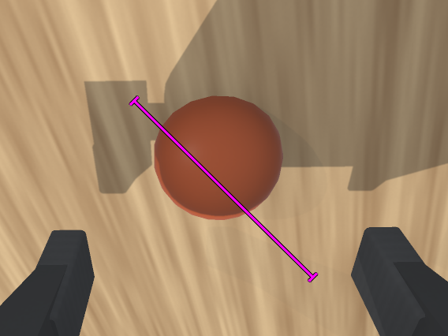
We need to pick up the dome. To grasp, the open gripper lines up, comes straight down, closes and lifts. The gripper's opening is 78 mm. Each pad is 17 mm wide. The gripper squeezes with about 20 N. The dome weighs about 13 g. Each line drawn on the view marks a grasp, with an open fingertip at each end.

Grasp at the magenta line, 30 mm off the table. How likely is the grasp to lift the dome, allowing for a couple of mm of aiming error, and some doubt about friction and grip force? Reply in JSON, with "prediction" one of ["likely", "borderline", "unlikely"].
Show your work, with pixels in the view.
Open fingertips: (134, 100) and (312, 277)
Way in: clear.
Between the pads: nothing. They close 8 mm short of it.
Answer: {"prediction": "unlikely"}
